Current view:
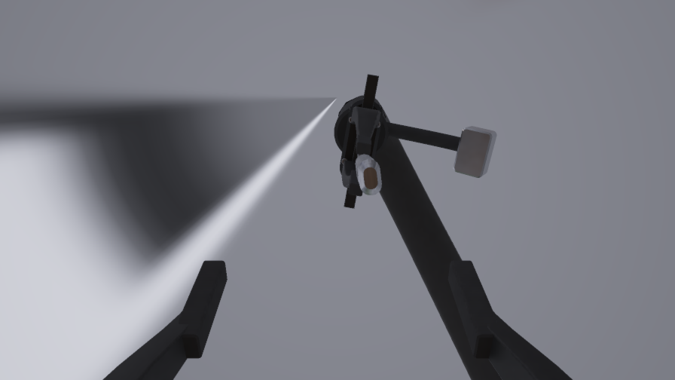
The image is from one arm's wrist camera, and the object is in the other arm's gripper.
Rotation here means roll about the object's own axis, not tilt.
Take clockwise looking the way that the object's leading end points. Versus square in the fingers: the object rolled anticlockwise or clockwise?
Clockwise

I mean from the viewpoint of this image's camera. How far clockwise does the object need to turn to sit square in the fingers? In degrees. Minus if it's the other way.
17

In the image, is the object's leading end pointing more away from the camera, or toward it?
Toward

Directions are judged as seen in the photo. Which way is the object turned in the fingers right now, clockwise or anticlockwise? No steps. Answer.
Anticlockwise
